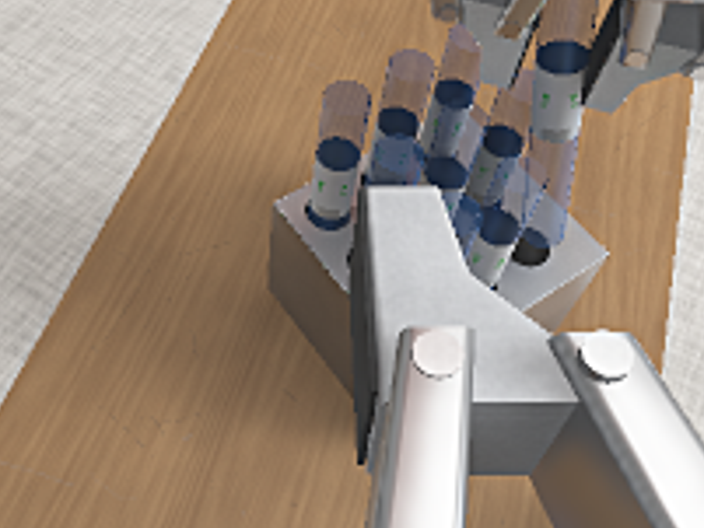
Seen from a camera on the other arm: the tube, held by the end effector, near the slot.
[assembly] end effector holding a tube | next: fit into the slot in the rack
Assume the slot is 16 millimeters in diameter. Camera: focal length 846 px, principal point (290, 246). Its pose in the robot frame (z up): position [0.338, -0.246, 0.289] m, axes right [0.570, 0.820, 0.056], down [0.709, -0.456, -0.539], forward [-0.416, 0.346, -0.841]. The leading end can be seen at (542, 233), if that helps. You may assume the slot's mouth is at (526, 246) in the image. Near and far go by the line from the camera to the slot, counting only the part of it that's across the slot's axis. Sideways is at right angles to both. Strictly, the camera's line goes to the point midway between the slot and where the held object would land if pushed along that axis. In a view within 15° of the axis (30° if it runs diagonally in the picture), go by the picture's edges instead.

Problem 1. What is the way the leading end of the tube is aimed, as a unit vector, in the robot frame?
[0.19, 0.14, -0.97]
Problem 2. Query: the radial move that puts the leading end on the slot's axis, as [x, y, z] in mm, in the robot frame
[-0.3, -5.8, 0.0]
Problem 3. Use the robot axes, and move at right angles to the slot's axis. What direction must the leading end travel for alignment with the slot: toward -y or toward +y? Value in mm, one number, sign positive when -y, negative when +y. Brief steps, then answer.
Move to the right ≈ -2.6 mm, along [0.92, 0.40, 0.00]
Move further from the camera ≈ -5.2 mm, along [-0.40, 0.92, 0.00]
y: -2.6 × 0.4 + -5.2 × 0.92 = -5.8 mm
So: 5.8
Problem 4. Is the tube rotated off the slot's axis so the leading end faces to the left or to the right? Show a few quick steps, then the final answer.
Leading end at (542, 233)
50 mm back along its center line: (554, 126)
If it were straight, that would be at (597, 134)
The difference has a component of 41.4 px to the left
At about 3.65 px/mm, that's 41.4 / 3.65 = 11.3 mm
Its rear end leans asin(11.3 / 50) = 13° that way, so its leading end points to the right
So: right
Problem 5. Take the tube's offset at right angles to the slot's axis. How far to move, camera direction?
5.2 mm toward the camera.
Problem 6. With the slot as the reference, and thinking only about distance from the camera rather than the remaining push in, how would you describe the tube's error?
Further from the camera than the target
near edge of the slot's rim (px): (516, 263)
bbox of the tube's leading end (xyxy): [523, 218, 561, 247]
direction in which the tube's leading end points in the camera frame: [0.17, 0.59, 0.79]
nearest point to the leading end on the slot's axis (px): (529, 240)
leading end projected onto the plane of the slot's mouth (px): (539, 239)
